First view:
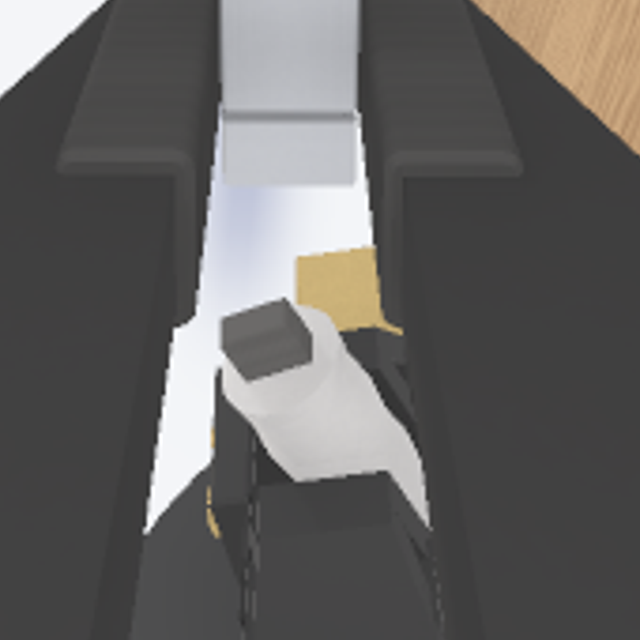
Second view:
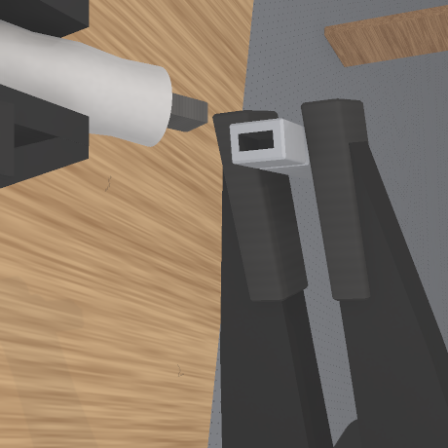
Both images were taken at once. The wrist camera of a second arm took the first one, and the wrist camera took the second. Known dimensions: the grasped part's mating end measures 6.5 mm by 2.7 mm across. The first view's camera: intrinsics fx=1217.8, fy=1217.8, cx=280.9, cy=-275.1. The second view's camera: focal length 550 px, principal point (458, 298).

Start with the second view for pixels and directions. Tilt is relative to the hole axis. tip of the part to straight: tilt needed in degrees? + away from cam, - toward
+26°
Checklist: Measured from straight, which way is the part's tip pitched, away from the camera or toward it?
The tip is pitched 26° toward the camera.
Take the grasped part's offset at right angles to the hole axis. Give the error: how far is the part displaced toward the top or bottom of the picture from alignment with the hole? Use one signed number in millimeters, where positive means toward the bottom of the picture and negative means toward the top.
-0.9 mm
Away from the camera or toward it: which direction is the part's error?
Toward the camera.
